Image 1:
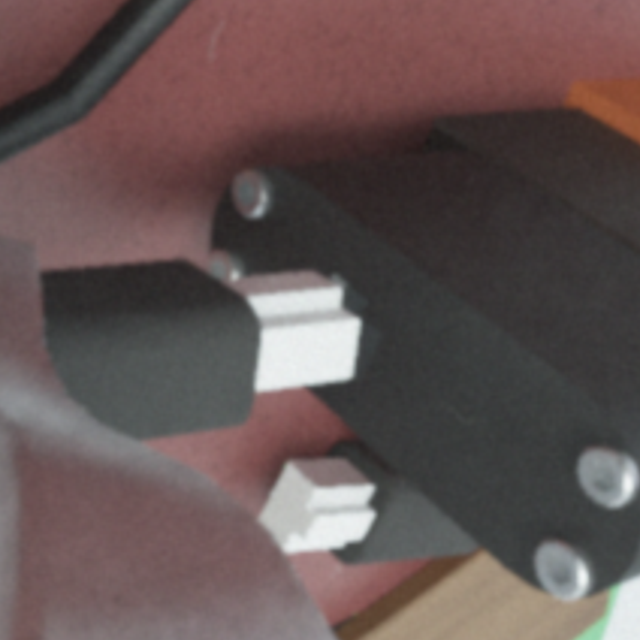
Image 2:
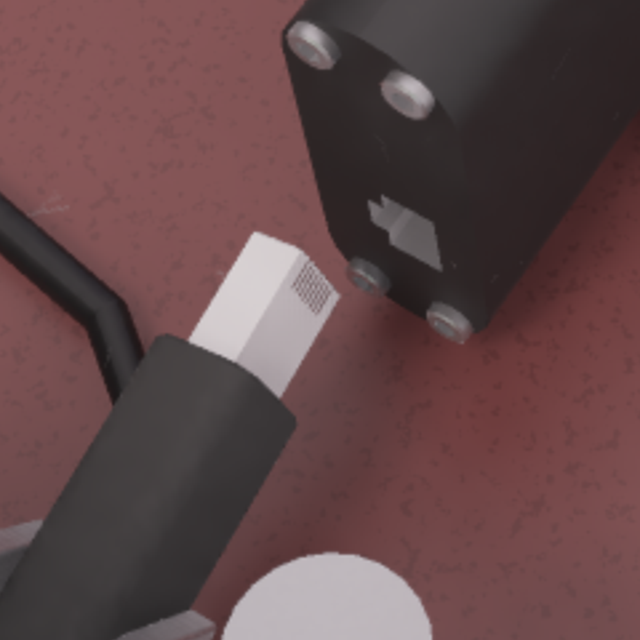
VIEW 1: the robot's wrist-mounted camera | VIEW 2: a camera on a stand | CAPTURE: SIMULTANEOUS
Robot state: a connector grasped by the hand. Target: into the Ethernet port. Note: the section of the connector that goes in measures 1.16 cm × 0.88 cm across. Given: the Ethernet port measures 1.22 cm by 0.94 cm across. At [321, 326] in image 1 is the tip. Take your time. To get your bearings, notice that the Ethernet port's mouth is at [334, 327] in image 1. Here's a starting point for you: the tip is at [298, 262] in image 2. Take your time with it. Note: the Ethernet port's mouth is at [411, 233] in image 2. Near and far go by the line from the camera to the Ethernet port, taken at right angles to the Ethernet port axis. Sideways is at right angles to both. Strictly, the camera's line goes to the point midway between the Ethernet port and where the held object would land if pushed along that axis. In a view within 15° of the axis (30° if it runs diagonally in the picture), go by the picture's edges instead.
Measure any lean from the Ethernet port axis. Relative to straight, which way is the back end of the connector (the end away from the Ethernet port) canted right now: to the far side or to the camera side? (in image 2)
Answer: Far side
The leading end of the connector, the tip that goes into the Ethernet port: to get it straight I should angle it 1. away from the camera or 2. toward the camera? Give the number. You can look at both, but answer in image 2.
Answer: 1
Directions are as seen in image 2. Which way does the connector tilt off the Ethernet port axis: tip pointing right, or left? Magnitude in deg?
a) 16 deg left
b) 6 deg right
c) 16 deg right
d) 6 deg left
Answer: d
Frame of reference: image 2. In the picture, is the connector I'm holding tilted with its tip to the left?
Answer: Yes
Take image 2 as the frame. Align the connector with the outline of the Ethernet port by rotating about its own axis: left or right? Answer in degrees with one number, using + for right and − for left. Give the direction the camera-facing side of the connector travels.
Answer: 13
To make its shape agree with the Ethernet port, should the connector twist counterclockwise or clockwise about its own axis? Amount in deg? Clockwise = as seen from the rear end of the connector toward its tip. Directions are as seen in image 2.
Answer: clockwise, 13 deg
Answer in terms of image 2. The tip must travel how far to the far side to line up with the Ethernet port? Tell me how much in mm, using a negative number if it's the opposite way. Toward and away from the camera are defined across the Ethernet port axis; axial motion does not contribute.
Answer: 3.6
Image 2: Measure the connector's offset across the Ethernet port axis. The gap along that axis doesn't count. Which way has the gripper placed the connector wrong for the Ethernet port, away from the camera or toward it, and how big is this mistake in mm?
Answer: Toward the camera, 3.6 mm.
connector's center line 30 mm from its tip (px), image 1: [92, 353]
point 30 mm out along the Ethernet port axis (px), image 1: [149, 361]
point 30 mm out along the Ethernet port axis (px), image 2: [262, 438]
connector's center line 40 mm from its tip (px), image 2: [112, 574]
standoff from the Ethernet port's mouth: 12.1 mm
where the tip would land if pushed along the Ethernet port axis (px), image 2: [359, 181]
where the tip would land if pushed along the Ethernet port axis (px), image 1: [392, 313]
